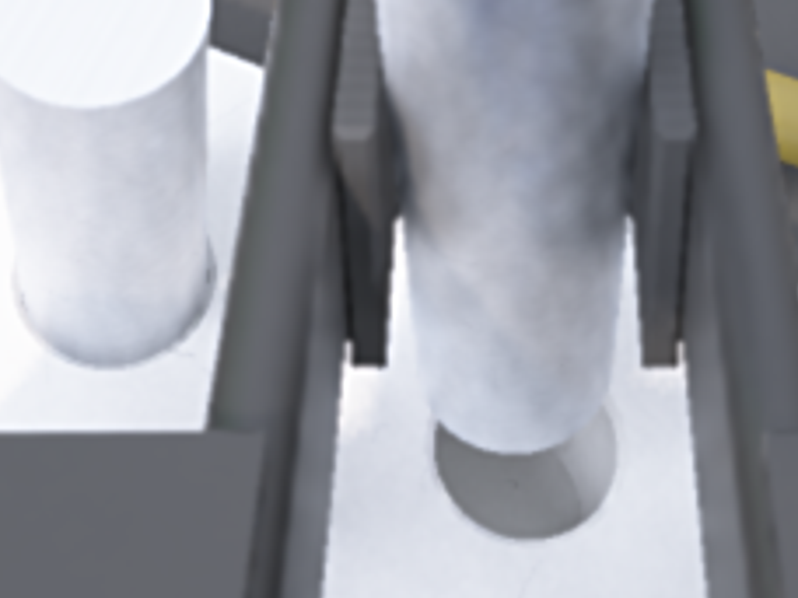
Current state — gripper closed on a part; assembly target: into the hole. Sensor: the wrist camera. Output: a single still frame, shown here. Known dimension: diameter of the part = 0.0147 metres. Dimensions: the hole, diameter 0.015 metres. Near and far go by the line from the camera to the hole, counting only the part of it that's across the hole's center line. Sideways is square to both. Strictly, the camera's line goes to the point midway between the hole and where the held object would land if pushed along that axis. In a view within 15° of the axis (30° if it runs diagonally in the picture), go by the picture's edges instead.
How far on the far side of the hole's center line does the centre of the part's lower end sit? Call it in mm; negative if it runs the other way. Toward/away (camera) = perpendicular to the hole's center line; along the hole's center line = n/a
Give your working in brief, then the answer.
Lower end at (514, 357), hole at (527, 444)
Gap along the axis ≈ 13.6 mm
Pushed straight in, it lands at (490, 419)
Its miss has a component of 8.9 px away from the camera
Scale that way ≈ 11.98 px/mm
Offset = 8.9 / 11.98 = 0.7 mm
Answer: +0.7

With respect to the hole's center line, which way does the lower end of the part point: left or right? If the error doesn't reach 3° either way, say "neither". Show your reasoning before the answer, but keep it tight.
Lower end at (514, 357)
30 mm back along its center line: (514, 161)
If it were straight, that would be at (582, 182)
The difference has a component of 70.7 px left
At about 16.3 px/mm, that's 70.7 / 16.3 = 4.3 mm
Its top leans asin(4.3 / 30) = 8° that way, so its lower end points right
Answer: right

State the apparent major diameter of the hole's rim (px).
188 px

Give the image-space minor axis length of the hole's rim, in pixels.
178 px

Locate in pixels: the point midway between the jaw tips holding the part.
(514, 48)

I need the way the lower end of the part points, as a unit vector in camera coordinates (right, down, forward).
[0.00, 0.56, 0.83]

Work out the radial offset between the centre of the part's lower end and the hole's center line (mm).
3.6 mm
